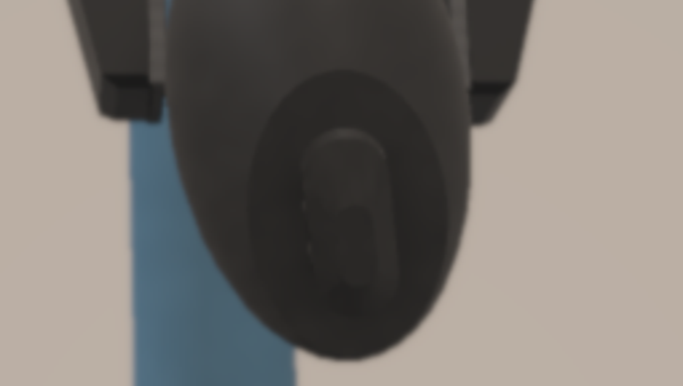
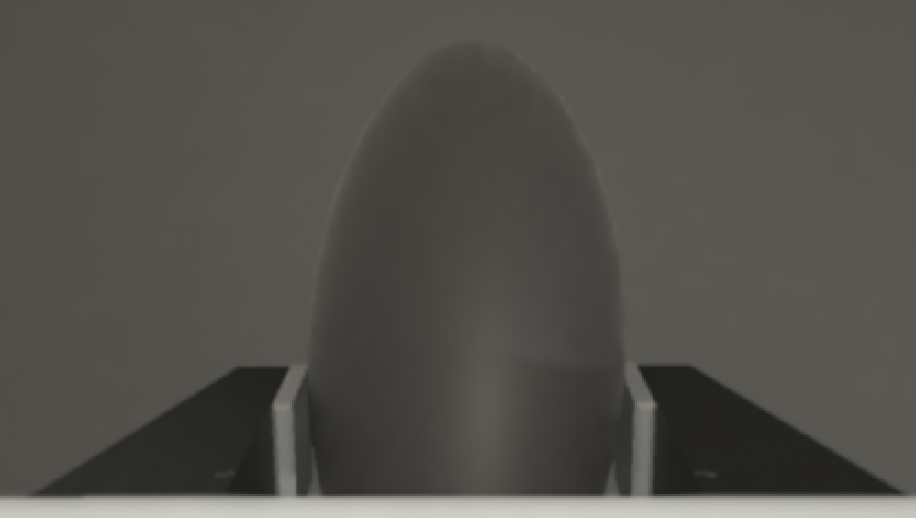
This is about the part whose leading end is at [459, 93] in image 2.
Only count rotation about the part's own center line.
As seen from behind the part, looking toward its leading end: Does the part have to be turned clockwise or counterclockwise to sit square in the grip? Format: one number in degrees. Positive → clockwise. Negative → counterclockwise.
-10
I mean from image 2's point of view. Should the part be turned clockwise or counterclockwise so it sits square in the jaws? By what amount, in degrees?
counterclockwise, 10 deg
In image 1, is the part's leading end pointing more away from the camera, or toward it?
toward
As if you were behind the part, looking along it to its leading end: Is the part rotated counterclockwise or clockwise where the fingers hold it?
clockwise
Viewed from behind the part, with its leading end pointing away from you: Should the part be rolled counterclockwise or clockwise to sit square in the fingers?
counterclockwise
